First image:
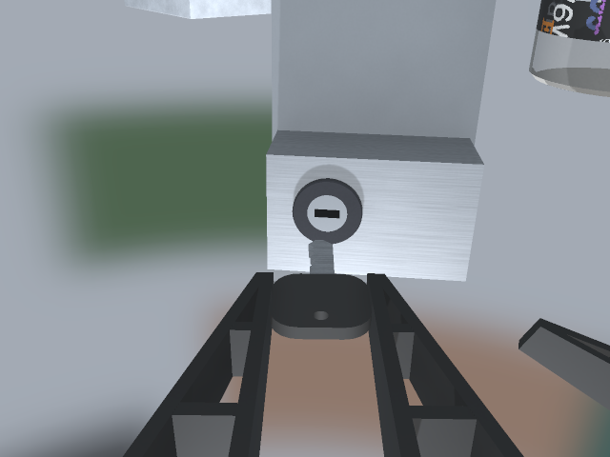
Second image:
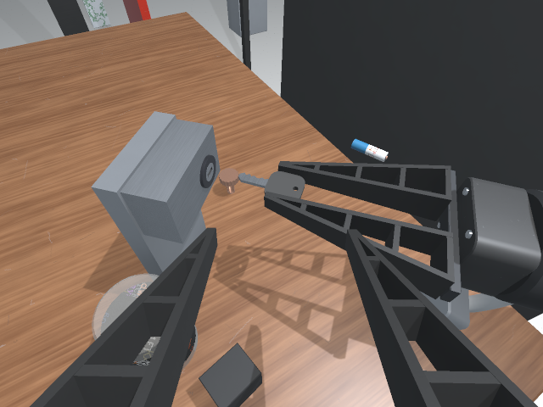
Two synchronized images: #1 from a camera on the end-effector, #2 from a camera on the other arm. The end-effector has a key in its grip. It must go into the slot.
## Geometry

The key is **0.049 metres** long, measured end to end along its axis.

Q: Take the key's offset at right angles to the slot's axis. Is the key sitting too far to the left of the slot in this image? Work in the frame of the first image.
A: Yes
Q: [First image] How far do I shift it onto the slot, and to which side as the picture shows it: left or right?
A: 1.2 mm to the right
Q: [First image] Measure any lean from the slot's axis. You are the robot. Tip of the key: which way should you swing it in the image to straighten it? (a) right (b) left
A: a
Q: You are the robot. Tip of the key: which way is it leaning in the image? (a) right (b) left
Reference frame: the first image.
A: b
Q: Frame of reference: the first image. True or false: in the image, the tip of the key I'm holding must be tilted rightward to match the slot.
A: True
